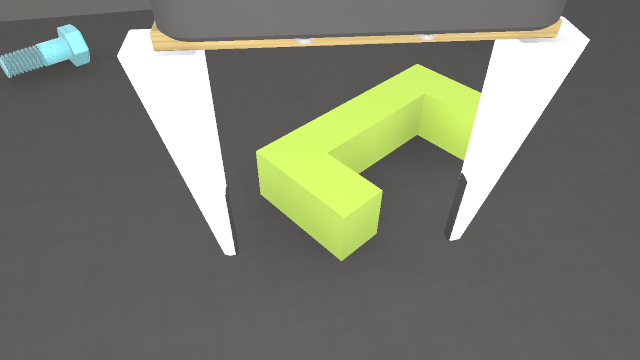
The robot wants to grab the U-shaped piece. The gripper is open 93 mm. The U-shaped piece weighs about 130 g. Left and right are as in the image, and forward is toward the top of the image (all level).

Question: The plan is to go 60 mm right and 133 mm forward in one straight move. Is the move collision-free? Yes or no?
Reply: No
